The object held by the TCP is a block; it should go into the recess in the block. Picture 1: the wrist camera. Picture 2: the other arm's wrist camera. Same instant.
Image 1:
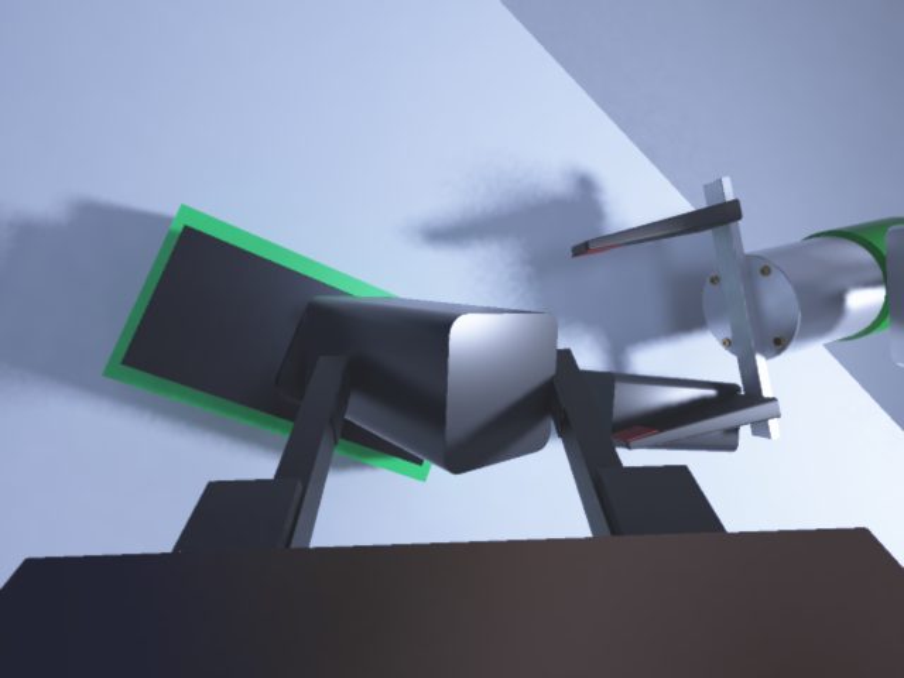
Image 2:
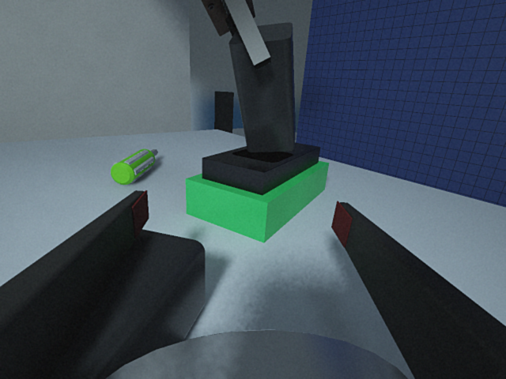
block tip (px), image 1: [354, 347]
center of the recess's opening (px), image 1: [343, 362]
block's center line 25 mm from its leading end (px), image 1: [391, 357]
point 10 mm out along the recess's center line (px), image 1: [344, 364]
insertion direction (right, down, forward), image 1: [-0.27, 0.00, 0.96]
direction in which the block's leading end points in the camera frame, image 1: [-0.63, -0.12, 0.77]
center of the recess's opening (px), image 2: [263, 154]
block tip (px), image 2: [272, 138]
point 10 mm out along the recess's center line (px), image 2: [264, 142]
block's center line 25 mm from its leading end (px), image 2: [269, 109]
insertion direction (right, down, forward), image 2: [-0.06, 0.93, 0.35]
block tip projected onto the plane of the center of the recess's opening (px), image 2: [270, 155]
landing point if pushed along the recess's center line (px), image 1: [351, 346]

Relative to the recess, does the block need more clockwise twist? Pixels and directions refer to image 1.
Yes.

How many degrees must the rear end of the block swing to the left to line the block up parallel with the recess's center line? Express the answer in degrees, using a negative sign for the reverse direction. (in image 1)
24

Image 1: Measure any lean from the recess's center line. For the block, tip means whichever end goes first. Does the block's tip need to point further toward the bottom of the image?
Yes

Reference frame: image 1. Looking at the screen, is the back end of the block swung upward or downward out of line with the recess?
downward

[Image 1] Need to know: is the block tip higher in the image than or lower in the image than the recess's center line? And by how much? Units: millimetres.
higher, 6.3 mm

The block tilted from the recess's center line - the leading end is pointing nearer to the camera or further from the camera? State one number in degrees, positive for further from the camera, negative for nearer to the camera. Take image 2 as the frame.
23

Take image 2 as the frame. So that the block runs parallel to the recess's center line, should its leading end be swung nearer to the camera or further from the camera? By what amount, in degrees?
nearer, 23°
